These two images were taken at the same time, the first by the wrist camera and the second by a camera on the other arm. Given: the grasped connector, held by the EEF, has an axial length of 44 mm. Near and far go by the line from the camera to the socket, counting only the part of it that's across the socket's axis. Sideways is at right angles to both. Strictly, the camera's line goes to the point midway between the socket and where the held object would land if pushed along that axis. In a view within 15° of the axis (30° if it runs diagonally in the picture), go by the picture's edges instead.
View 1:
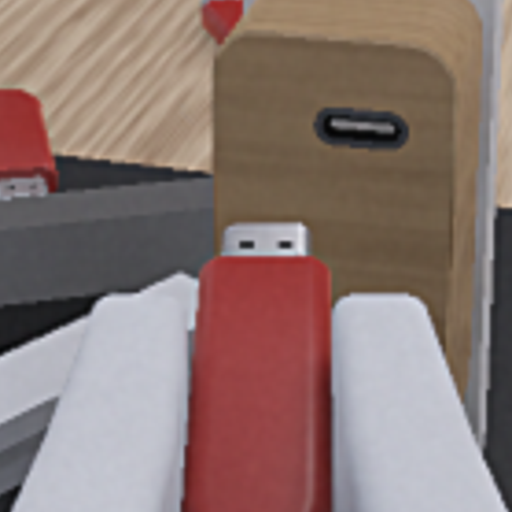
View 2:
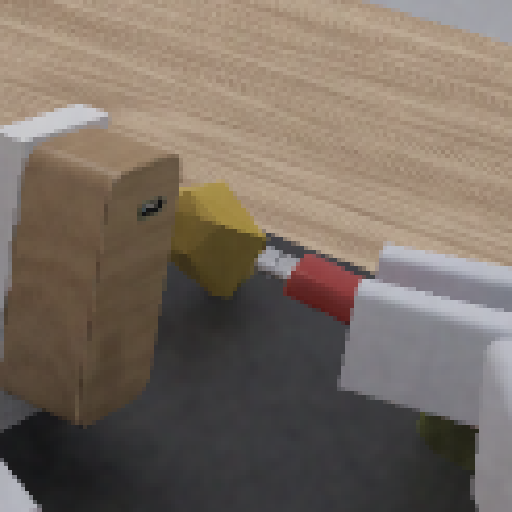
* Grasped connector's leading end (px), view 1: (267, 234)
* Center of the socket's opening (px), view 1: (361, 128)
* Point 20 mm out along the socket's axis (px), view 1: (321, 206)
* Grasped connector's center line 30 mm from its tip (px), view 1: (259, 453)
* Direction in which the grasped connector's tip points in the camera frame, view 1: [0.02, -0.52, 0.85]
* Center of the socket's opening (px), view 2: (151, 207)
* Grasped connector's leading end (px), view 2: (261, 257)
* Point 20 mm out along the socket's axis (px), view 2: (239, 239)
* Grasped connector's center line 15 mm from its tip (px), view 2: (334, 291)
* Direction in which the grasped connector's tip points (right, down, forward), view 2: [-0.89, -0.41, 0.23]
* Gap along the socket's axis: 27 mm
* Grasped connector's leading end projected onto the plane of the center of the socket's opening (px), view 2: (140, 212)
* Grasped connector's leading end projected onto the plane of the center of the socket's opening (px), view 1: (326, 127)

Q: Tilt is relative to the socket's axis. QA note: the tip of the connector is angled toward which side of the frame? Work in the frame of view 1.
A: Left

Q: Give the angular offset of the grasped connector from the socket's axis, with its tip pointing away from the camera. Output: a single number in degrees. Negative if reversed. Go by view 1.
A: -4

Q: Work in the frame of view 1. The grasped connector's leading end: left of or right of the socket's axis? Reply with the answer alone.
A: Left

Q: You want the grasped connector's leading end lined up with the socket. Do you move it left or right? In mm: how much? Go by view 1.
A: Right, 3 mm

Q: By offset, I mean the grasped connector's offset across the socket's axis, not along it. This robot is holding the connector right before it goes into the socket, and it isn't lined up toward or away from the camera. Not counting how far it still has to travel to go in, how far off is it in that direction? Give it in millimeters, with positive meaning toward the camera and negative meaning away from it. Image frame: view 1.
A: -2 mm

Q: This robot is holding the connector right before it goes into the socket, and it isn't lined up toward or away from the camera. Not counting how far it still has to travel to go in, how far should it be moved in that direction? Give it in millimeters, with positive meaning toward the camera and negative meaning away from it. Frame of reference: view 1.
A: +2 mm
